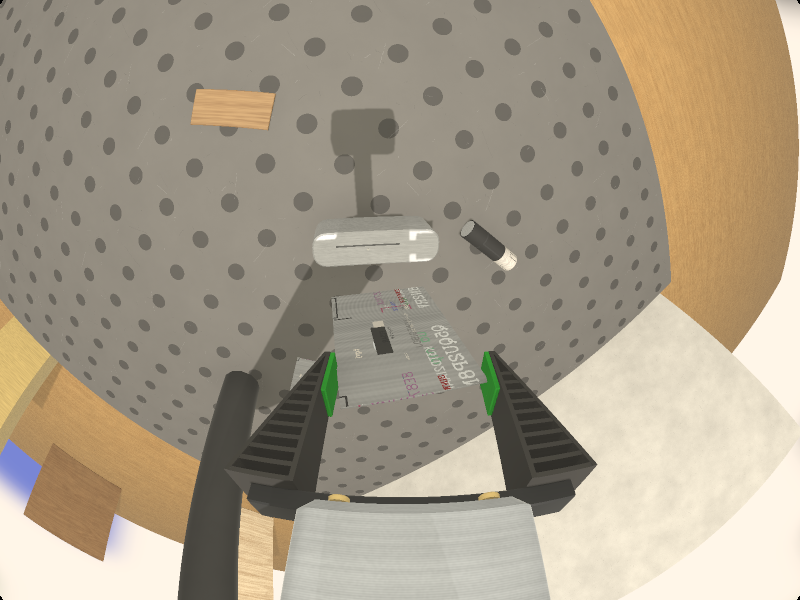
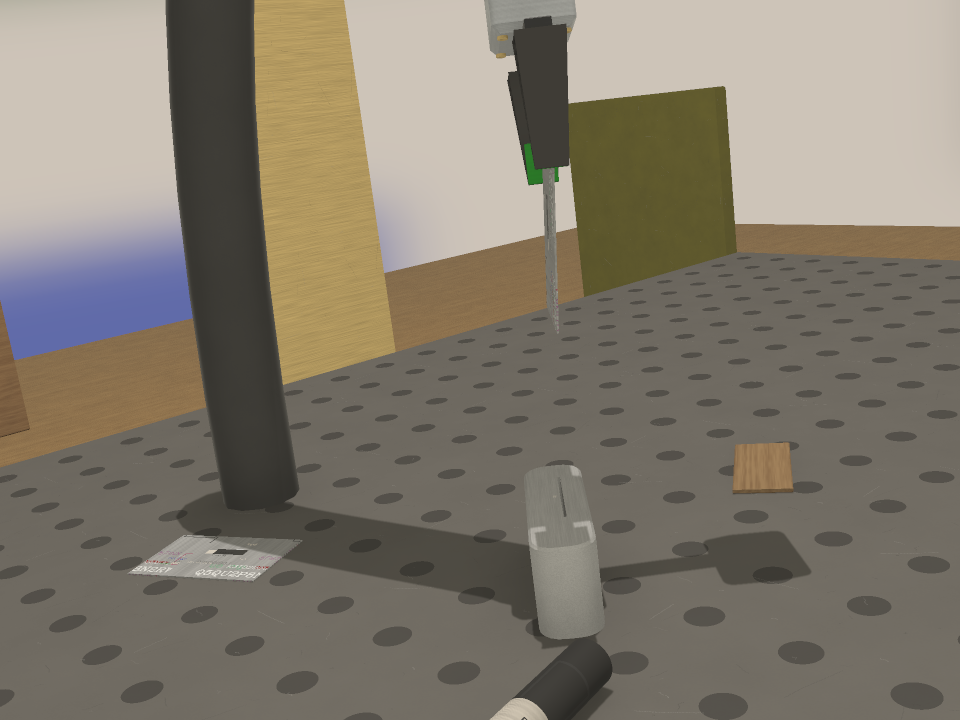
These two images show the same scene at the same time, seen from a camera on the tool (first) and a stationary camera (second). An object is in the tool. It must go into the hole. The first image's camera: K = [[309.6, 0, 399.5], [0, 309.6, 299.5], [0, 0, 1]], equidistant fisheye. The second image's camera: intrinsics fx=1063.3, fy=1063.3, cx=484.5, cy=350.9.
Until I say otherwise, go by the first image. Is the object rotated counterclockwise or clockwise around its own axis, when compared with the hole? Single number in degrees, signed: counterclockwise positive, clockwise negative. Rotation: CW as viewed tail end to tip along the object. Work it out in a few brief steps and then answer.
Across its tip, its midline runs from x=333, y=297 to x=420, y=287
Matched to the hole, that would run from x=333, y=296 to x=420, y=288
So it's rolled about 2° counterclockwise
Answer: +2
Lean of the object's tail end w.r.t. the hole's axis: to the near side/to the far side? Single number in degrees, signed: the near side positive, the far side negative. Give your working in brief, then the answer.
If it were straight, the object would be seen about 30° from end-on
It's seen about 27° from end-on
Its tail end leans 30 - 27 = 3° to the near side, so its tip points to the far side
Answer: +3
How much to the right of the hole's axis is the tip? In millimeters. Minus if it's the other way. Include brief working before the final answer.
Tip at x=378, y=292, hole at x=368, y=245
Gap along the axis ≈ 90.0 mm
Pushed straight in, it lands at x=365, y=239
Its miss has a component of 1.0 px left
Scale that way ≈ 1.19 px/mm
Offset = 1.0 / 1.19 = 0.8 mm
Answer: -0.8
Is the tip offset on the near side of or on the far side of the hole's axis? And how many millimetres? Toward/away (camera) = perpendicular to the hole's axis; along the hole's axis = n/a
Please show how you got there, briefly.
The first image: tip at x=378, y=292, hole at x=368, y=245
The second image: tip at x=552, y=319, hole at x=561, y=495
Let g be the gap along the axis, d the offset away from the first image's camera, and s the offset to the right in the first image
s ≈ -0.8 mm
In the first image it looks 27.5 mm out along the axis: 0.36 g + 0.93 d = 27.5
In the second image it looks 84.5 mm out along the axis: 0.93 g - 0.08 d - 0.36 s = 84.5
Solving: g = 90.1 mm, d = -5.3 mm
Answer: near side, 5.3 mm
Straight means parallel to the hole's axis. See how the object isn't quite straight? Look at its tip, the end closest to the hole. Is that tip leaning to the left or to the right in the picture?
Left
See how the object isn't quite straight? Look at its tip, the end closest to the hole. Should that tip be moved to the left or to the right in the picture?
Right
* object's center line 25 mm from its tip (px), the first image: x=386, y=312
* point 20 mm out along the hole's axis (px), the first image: x=370, y=254
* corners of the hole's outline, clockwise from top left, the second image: x=557, y=477, x=560, y=477, x=566, y=515, x=563, y=516
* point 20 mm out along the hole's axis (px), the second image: x=557, y=458
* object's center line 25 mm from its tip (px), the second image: x=551, y=268
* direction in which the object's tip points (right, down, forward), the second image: [0.05, 0.96, 0.27]
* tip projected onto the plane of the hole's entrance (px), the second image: x=571, y=493
